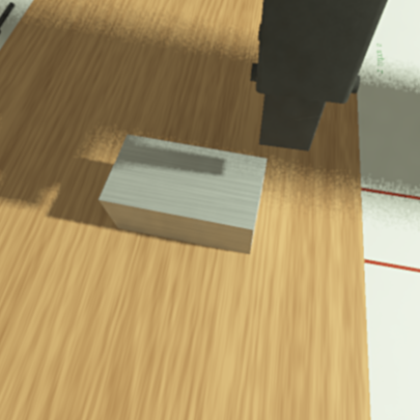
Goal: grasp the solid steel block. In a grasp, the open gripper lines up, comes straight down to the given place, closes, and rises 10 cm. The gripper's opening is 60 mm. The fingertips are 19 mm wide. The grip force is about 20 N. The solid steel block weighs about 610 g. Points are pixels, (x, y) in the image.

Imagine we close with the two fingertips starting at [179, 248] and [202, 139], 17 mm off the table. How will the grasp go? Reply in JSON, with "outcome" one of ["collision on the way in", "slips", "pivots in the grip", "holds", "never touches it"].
{"outcome": "holds"}
